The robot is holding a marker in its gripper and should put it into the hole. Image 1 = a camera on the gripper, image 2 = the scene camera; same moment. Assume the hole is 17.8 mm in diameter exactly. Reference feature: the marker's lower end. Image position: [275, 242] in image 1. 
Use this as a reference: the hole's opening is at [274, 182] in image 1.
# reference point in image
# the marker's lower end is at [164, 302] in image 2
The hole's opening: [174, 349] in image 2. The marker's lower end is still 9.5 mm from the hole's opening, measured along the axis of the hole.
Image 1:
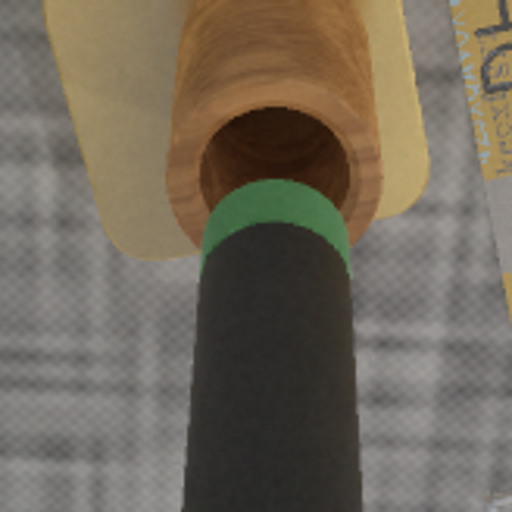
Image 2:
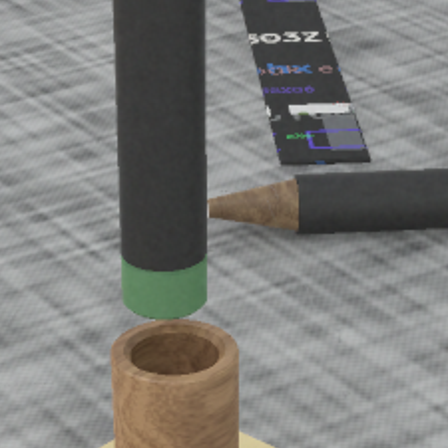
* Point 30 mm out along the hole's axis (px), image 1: [275, 311]
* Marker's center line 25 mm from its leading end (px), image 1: [274, 357]
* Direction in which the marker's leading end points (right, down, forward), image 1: [0.01, -0.58, 0.81]
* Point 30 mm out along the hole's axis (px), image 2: [171, 213]
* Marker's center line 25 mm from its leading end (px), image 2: [162, 186]
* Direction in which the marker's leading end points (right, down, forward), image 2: [-0.01, 0.84, 0.55]
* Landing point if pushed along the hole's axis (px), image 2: [165, 343]
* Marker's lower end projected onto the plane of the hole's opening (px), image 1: [275, 203]

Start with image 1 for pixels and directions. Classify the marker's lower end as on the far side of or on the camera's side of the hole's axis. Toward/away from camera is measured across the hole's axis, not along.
Far side

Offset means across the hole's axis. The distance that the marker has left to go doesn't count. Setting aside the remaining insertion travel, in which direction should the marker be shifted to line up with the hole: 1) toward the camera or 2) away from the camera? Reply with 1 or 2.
1

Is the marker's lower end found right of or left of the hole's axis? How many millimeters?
0 mm

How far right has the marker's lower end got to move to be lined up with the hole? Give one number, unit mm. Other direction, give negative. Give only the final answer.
0

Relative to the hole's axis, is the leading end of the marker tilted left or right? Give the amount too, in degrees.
0°

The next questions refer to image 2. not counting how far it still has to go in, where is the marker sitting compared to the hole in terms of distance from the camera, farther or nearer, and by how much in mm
farther, 2 mm

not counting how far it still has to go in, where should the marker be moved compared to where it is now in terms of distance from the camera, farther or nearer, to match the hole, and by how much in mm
nearer, 2 mm

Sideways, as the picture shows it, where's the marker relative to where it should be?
Too far left
